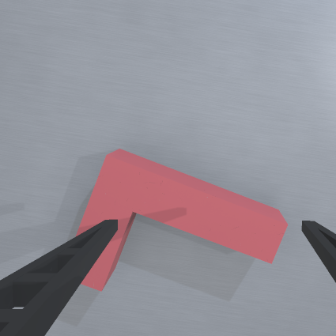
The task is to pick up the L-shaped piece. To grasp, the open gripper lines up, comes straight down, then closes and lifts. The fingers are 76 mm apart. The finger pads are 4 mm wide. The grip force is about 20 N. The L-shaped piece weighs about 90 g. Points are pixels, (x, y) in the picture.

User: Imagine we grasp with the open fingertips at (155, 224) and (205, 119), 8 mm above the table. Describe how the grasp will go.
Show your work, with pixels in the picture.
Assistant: Way in: clear.
The fingers overlap it by 14 mm from their tips.
Width at the pads: 25 mm
Once gripped, the pads press on it head-on.
Weight: about 90 g
Center of mass: (164, 213), 12 mm horizontally from the middle of where it's gripped
The pads can hold that.
Answer: It's held firmly, and lifts cleanly.
